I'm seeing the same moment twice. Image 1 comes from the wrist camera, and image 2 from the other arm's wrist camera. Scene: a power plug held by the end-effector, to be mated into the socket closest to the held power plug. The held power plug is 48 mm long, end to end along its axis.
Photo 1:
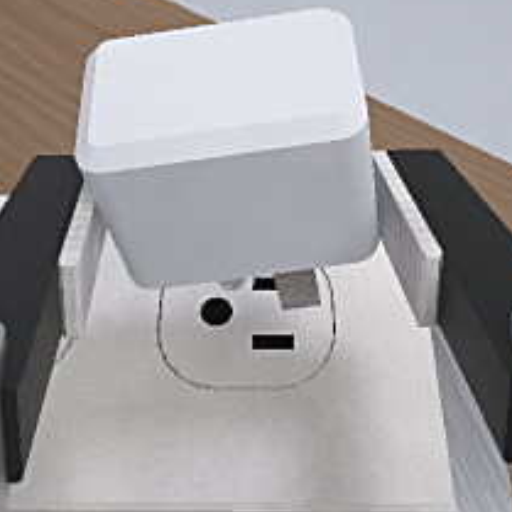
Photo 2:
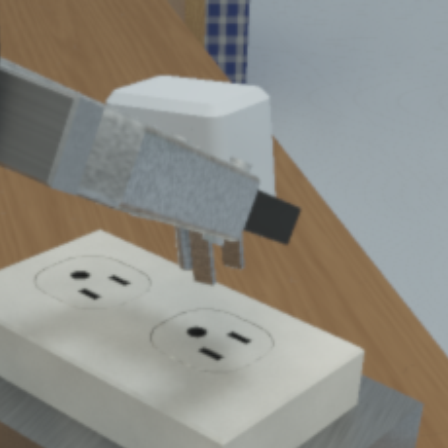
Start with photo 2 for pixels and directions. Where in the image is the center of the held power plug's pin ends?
(204, 271)
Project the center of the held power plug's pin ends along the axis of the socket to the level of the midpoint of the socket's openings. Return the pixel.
(202, 355)
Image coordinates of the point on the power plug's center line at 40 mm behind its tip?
(189, 121)
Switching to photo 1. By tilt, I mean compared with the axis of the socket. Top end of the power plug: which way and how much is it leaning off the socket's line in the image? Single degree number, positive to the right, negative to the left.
-9°
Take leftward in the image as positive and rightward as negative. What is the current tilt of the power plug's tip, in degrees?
-9°
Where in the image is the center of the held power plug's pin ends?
(267, 274)
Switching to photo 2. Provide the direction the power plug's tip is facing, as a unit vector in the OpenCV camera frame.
[0.04, 0.84, 0.55]
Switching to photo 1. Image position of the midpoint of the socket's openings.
(246, 311)
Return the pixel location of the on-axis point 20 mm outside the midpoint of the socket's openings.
(245, 253)
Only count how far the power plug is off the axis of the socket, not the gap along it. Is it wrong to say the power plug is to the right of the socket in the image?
No
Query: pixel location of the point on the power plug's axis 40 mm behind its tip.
(225, 113)
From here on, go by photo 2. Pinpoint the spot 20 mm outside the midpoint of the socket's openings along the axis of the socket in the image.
(213, 278)
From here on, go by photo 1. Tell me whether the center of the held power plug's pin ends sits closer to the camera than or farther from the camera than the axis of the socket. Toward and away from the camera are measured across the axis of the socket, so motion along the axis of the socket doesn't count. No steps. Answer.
Closer
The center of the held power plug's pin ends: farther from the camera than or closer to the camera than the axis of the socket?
Closer
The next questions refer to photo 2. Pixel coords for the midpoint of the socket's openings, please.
(212, 339)
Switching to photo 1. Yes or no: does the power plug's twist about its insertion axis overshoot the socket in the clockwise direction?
No
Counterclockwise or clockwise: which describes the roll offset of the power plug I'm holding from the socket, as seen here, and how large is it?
Counterclockwise, 3°.
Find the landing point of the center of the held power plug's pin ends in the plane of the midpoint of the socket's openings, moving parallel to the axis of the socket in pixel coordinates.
(267, 353)
